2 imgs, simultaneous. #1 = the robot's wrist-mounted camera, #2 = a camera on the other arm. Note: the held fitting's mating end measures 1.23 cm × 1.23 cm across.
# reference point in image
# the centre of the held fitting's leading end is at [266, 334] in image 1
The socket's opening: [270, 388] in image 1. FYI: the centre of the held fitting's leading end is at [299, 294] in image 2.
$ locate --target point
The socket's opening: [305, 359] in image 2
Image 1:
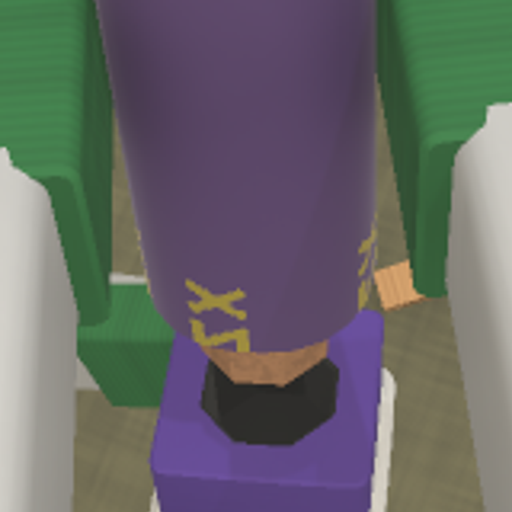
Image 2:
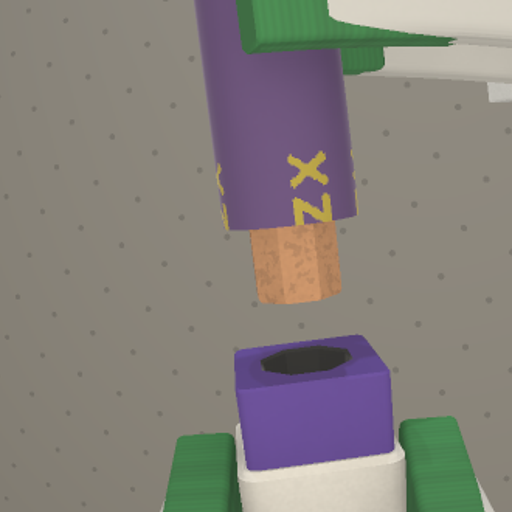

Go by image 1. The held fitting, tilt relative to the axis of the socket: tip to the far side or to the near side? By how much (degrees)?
0°
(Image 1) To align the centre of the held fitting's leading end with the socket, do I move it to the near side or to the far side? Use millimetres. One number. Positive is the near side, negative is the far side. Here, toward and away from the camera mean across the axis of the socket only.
-0.1
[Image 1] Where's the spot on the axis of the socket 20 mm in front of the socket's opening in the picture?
[260, 273]
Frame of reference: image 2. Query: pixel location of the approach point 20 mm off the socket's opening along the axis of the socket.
[291, 230]
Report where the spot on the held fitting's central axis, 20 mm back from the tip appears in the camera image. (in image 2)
[283, 162]
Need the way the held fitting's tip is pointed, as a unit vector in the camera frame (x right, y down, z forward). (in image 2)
[0.12, 0.93, 0.35]
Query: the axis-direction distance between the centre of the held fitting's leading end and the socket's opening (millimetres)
10.2
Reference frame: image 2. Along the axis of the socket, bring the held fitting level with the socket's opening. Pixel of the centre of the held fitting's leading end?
[306, 359]
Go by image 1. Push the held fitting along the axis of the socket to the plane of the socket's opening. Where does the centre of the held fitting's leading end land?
[271, 388]
